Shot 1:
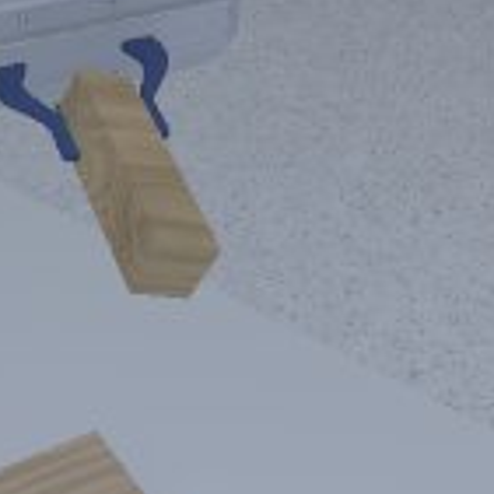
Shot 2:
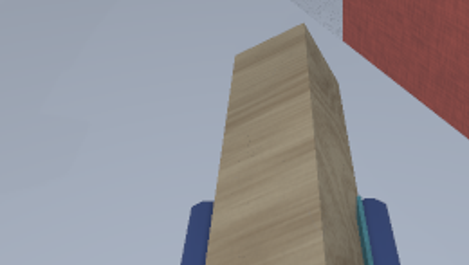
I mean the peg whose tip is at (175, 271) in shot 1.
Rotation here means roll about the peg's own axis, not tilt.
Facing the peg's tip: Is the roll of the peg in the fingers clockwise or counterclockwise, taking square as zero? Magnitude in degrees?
clockwise, 26.9 degrees
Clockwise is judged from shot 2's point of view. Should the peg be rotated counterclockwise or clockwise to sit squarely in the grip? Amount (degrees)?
clockwise, 26.9 degrees
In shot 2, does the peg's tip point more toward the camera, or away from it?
away
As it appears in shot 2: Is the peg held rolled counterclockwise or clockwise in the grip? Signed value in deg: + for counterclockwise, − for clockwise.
26.9
